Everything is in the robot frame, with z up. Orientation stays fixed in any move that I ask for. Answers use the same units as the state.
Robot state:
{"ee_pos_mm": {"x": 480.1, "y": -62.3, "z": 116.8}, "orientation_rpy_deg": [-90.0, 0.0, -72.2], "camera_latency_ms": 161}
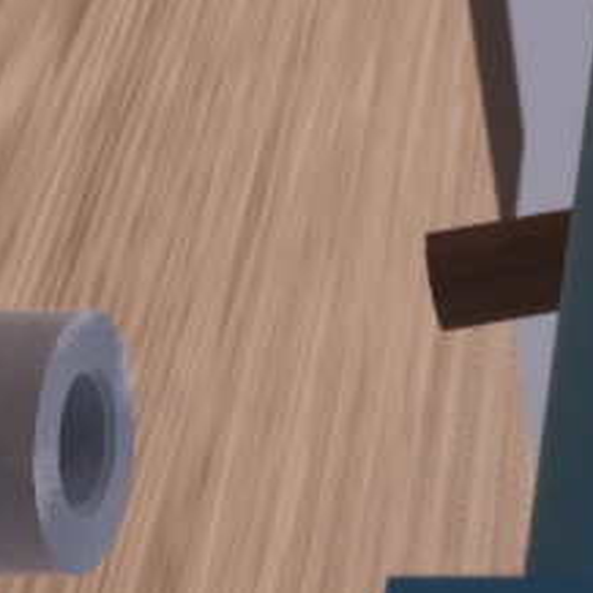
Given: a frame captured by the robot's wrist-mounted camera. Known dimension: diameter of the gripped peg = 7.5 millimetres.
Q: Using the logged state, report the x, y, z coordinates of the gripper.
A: {"x": 480.1, "y": -62.3, "z": 116.8}

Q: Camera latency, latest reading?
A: 161 ms

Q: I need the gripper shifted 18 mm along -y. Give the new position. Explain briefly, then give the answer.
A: Now at {"x": 480.1, "y": -62.3, "z": 116.8}
Move by {"x": 0.0, "y": -18.0, "z": 0.0}
x: 480.1 + 0.0 = 480.1
y: -62.3 - 18.0 = -80.3
z: 116.8 + 0.0 = 116.8
Answer: {"x": 480.1, "y": -80.3, "z": 116.8}
